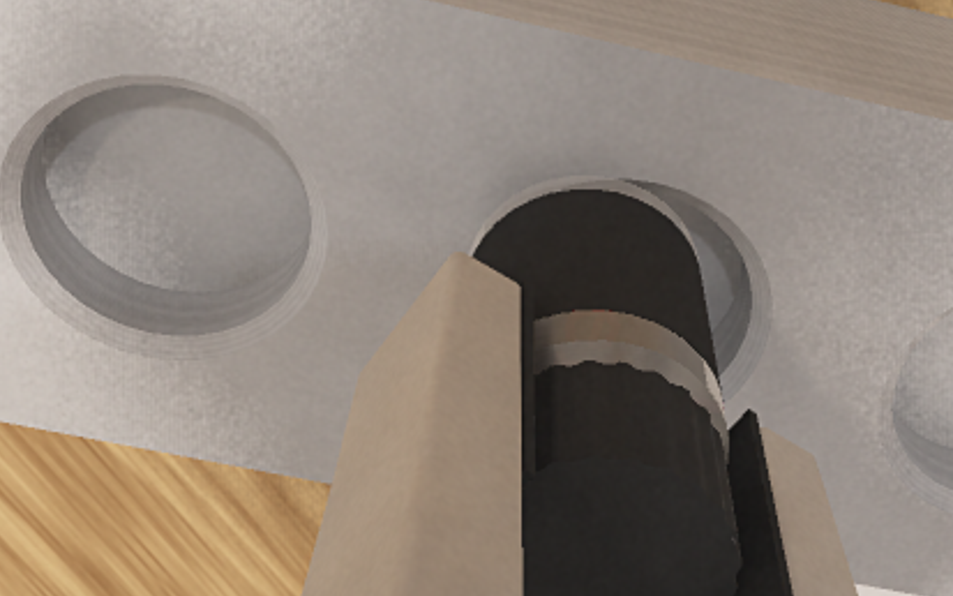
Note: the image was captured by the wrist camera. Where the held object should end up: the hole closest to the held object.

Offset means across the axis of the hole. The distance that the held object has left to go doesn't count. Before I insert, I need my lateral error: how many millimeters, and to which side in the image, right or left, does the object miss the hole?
3 mm, left
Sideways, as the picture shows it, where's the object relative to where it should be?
Too far left
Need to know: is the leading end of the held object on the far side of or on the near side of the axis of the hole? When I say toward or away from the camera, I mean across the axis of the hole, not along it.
near side
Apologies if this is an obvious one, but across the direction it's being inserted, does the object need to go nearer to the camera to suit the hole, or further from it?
further
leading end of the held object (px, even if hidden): (582, 267)
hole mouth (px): (613, 318)
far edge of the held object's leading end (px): (587, 345)
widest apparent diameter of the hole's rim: 281 px
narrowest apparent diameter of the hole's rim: 233 px
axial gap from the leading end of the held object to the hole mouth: 2 mm
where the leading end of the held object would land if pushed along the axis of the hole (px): (581, 258)
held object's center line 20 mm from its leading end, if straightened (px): (588, 386)
